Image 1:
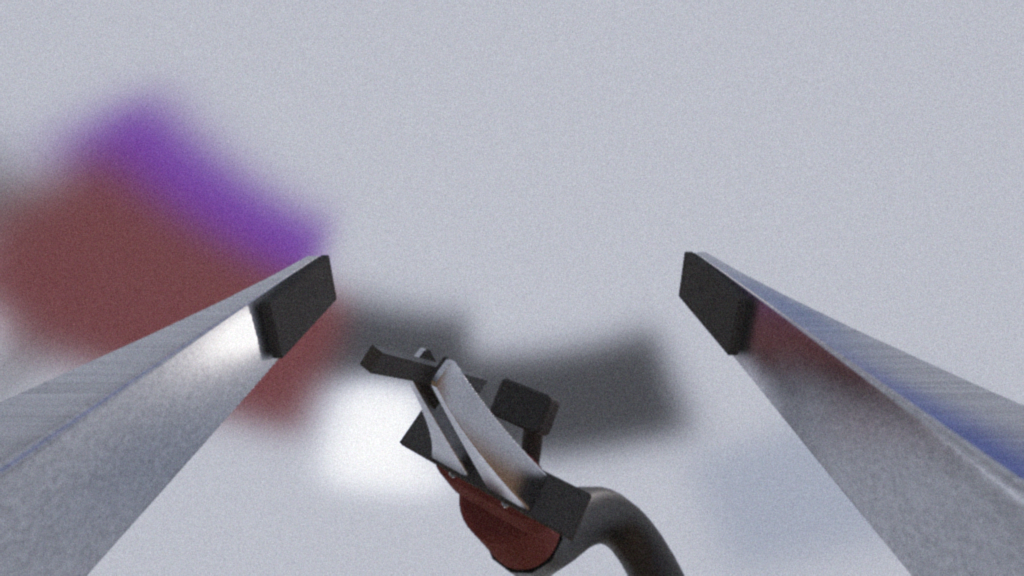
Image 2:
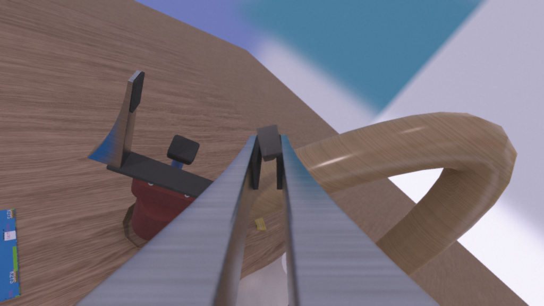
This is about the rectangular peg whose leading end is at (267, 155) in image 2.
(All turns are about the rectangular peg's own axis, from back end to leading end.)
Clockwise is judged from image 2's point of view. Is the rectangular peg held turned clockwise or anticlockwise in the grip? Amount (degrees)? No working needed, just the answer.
12° anticlockwise

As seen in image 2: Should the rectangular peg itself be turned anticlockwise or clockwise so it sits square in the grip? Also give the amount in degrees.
12° clockwise

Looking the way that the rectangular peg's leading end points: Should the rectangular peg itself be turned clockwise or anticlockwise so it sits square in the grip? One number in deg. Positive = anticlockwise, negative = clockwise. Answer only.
-12
